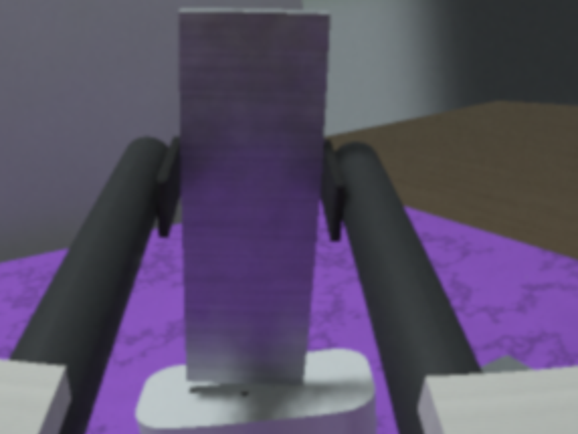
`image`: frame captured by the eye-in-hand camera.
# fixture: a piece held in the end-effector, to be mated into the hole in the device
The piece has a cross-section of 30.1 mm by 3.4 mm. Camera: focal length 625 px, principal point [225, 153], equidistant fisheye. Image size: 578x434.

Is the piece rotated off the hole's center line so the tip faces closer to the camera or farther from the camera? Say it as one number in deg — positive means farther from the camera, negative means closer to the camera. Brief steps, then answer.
If it were straight, the piece would be seen about 60° from end-on
It's seen about 49° from end-on
Its tail end leans 60 - 49 = 11° closer to the camera, so its tip points farther from the camera
=> 11
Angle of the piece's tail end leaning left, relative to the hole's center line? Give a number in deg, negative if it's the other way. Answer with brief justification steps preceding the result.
Tip at [245, 380]
50 mm back along its center line: [250, 206]
If it were straight, that would be at [216, 195]
The difference has a component of 30.4 px right
At about 4.41 px/mm, that's 30.4 / 4.41 = 6.9 mm
Its tail end leans asin(6.9 / 50) = 8° that way, so its tip points left
=> -8
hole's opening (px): [245, 385]
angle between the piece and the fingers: 90°
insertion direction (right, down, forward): [0.14, 0.98, 0.17]
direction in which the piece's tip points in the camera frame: [-0.01, 0.94, 0.34]
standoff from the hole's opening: 3.6 mm
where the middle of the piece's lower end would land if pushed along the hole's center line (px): [246, 392]
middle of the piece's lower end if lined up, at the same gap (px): [243, 373]
